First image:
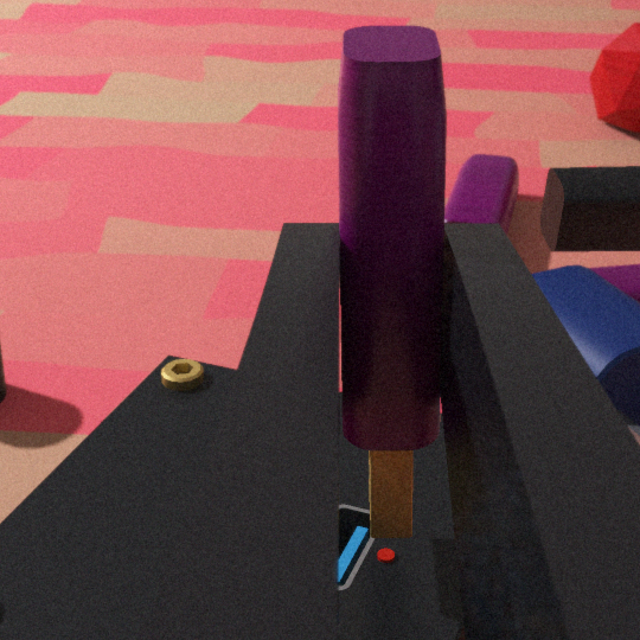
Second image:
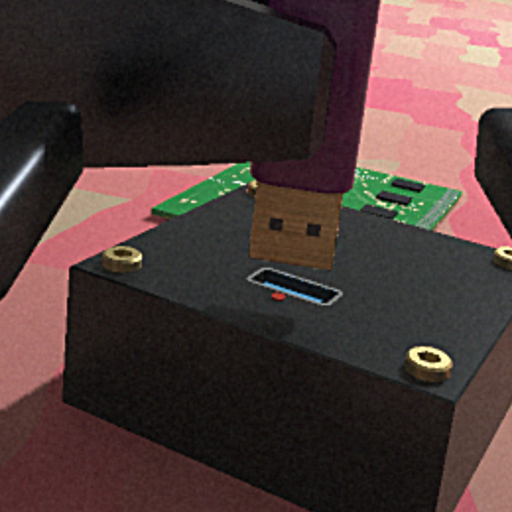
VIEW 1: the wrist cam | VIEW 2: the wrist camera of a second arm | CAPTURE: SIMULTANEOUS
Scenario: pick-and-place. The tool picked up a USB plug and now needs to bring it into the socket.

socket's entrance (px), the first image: [341, 545]
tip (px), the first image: [389, 504]
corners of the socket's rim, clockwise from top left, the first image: [340, 506], [381, 517], [343, 588], [298, 576]
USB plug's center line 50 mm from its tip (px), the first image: [390, 78]
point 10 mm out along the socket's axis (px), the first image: [341, 474]
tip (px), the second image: [291, 259]
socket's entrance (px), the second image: [294, 286]
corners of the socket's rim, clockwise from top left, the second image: [249, 279], [266, 268], [340, 292], [325, 304]
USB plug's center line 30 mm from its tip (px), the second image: [318, 52]
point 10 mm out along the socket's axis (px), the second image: [302, 224]
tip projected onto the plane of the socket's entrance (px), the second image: [286, 300]
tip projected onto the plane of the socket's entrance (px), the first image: [388, 549]

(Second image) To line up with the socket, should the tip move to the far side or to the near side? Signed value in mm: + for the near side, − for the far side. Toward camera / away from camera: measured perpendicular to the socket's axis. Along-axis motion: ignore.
-5.3

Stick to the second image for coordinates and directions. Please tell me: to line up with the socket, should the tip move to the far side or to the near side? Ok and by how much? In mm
far side, 5.3 mm

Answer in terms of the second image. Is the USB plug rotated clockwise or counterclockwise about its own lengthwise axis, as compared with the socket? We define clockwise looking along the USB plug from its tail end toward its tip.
counterclockwise

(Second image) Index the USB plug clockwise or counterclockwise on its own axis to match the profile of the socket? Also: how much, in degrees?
clockwise, 21 degrees

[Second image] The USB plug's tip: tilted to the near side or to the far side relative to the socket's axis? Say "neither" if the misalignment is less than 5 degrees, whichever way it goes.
neither

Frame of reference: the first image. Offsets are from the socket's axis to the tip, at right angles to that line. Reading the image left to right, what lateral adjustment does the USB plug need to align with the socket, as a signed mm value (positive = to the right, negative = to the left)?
-5.4 mm

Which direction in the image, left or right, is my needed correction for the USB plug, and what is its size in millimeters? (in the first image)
Left, 5.4 mm

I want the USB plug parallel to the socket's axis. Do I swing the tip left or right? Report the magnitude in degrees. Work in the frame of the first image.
left, 1 degree

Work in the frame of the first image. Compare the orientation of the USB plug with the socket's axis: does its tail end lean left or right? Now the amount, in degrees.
left, 1 degree
